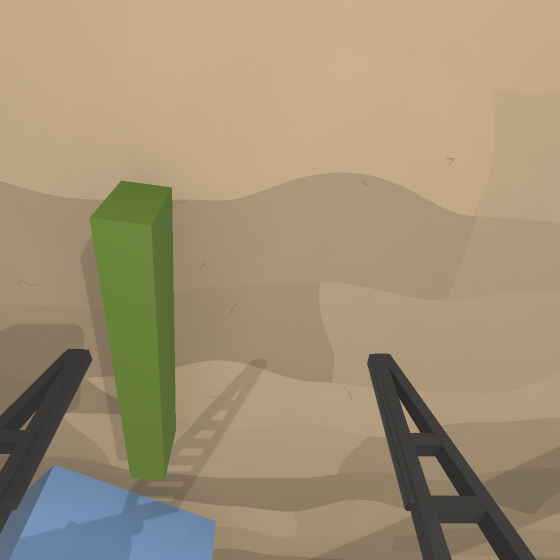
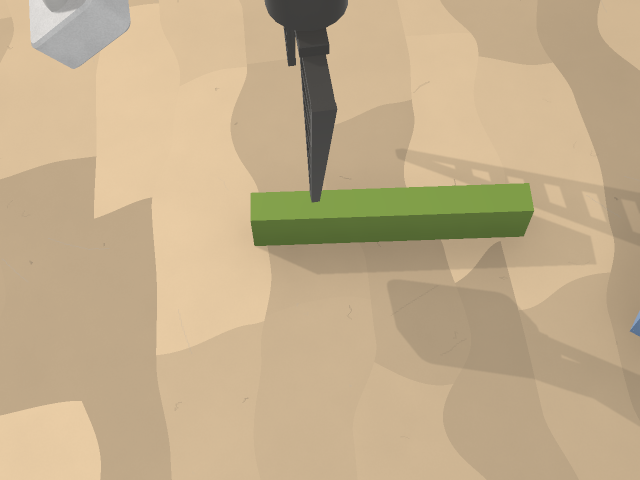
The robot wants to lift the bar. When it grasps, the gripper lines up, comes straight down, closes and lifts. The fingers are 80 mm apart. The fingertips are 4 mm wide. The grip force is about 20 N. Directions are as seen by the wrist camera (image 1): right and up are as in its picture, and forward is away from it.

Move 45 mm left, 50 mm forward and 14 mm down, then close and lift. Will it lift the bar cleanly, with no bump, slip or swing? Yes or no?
Yes

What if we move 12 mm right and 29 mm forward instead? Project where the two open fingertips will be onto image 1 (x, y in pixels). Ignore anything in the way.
(162, 338) and (381, 342)

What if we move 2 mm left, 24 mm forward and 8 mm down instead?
(118, 363) and (346, 366)
